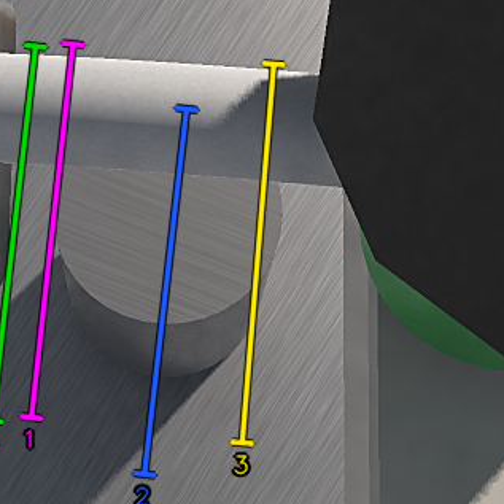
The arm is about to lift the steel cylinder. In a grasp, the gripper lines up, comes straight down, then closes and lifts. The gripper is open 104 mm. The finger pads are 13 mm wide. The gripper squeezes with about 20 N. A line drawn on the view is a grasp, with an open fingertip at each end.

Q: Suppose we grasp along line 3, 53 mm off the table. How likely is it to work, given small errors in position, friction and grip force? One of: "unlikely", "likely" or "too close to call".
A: unlikely
